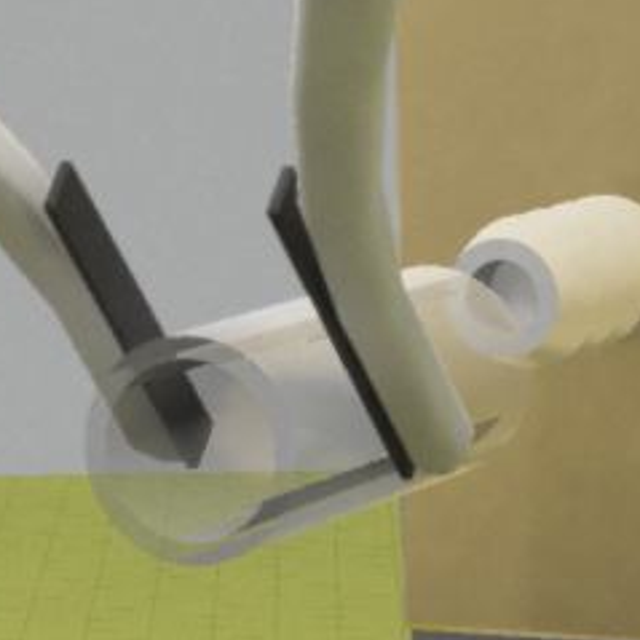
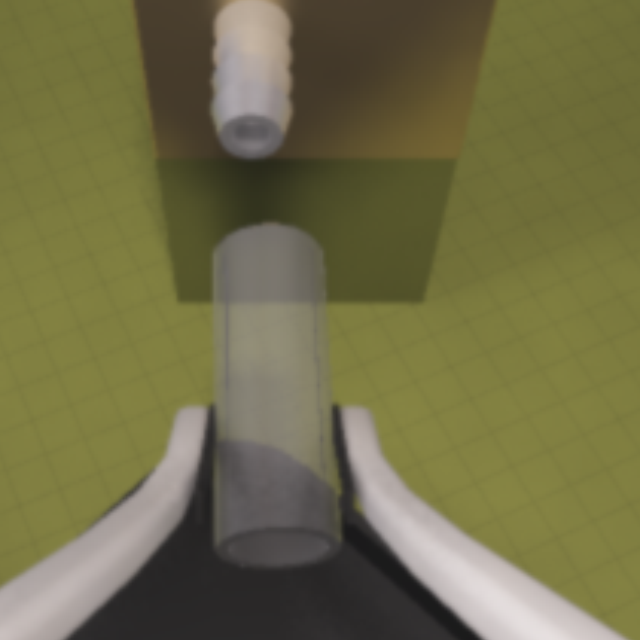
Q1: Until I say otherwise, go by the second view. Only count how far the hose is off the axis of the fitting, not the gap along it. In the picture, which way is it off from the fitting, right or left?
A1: right
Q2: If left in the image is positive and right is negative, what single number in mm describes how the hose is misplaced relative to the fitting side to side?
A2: -2.6 mm
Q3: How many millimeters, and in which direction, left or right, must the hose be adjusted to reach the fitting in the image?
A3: 2.6 mm, left
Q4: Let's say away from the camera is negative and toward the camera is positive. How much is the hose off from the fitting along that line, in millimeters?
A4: -3.2 mm
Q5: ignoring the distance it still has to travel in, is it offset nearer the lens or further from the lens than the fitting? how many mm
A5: further from the lens, 3.2 mm
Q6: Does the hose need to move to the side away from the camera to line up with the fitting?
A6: No
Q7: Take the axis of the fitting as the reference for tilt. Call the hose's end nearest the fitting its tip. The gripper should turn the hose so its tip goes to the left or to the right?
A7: So the tip goes to the right.
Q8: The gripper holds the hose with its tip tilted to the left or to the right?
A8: The tip is tilted to the left.
